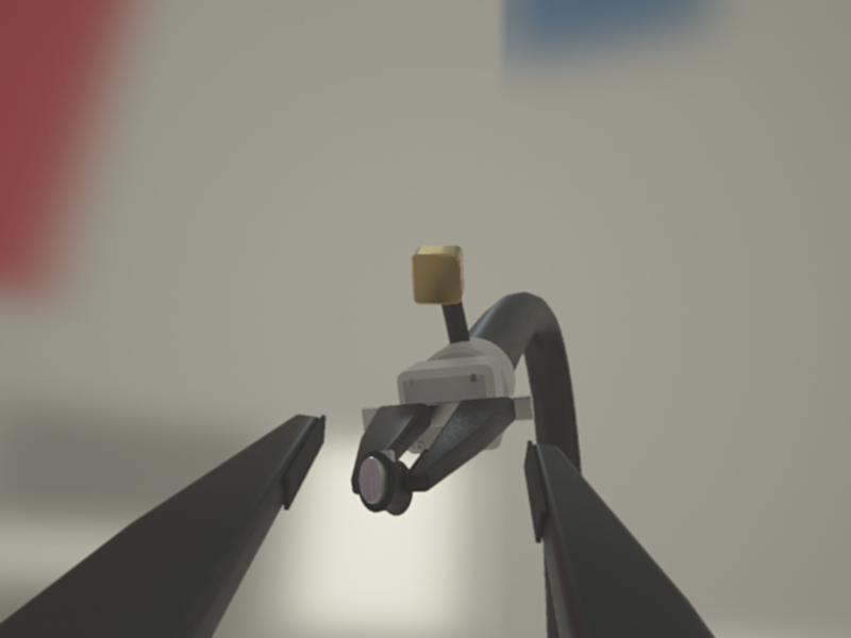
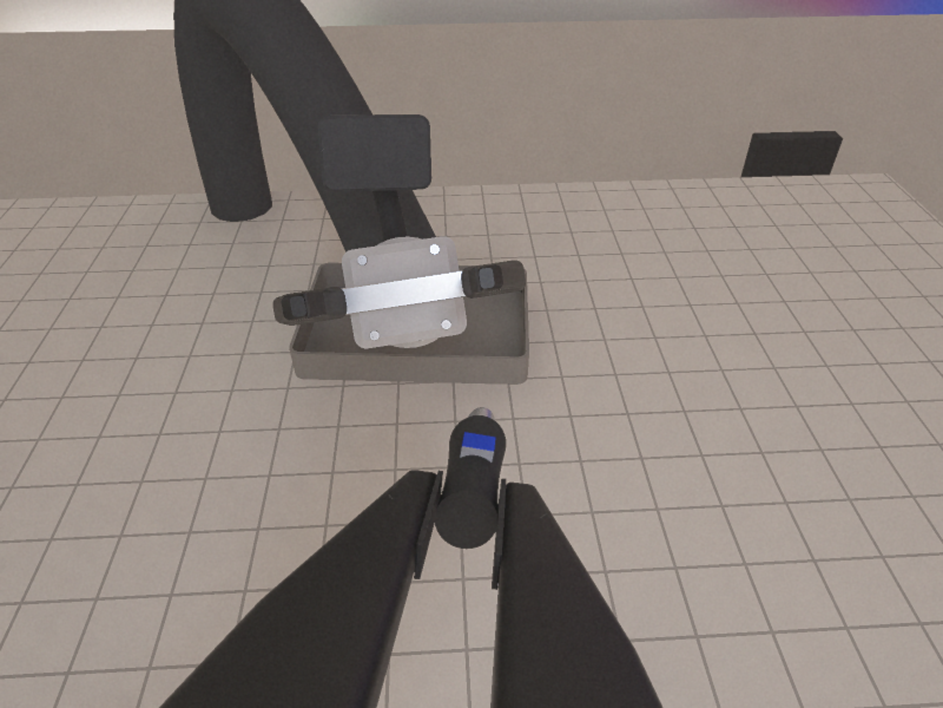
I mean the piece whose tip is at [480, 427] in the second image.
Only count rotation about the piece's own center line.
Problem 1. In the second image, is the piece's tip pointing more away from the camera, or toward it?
Away

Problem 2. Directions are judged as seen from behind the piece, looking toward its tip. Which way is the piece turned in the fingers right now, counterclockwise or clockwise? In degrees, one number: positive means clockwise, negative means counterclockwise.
3

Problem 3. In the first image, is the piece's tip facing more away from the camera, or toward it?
Toward
